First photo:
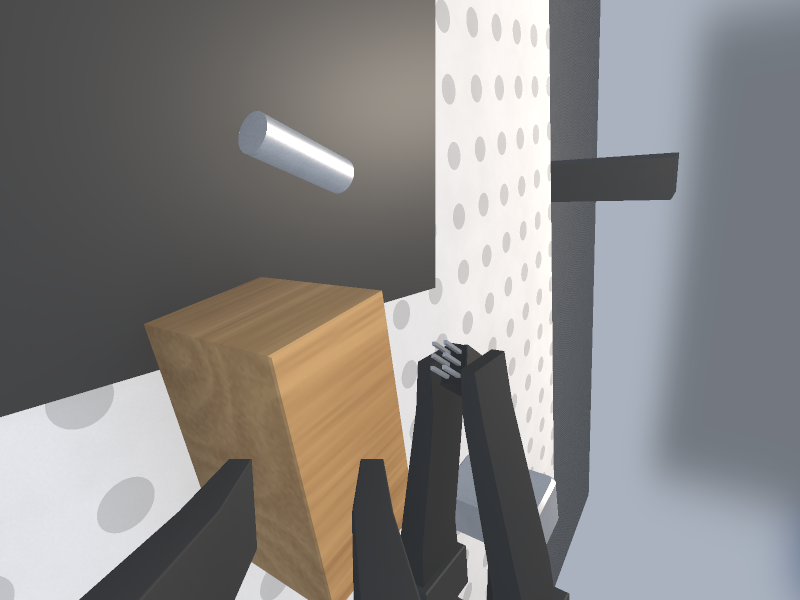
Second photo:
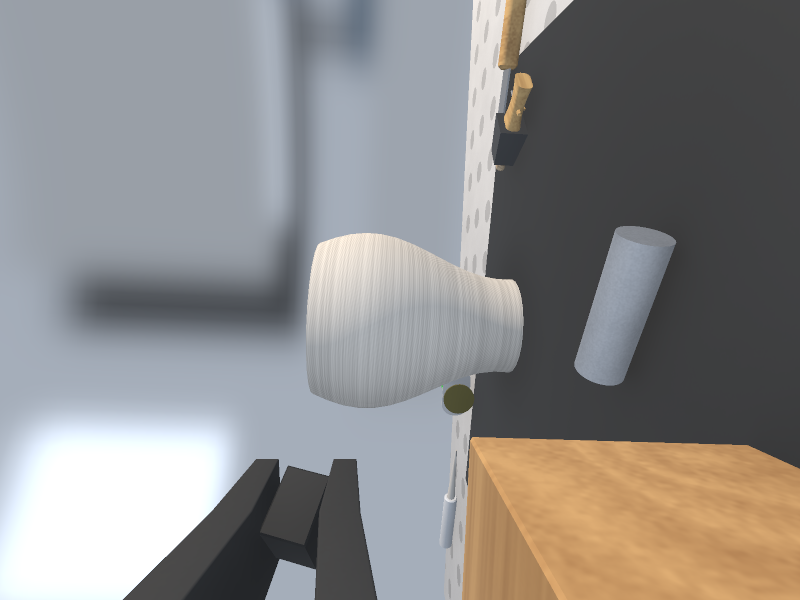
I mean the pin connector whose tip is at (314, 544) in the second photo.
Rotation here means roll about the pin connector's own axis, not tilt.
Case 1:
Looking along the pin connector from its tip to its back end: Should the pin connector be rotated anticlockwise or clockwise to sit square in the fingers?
clockwise
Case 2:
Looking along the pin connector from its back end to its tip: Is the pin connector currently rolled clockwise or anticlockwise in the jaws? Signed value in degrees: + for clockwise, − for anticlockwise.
+14
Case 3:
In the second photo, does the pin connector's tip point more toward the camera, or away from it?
away
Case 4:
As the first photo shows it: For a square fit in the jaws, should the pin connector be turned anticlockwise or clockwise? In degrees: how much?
14 degrees clockwise
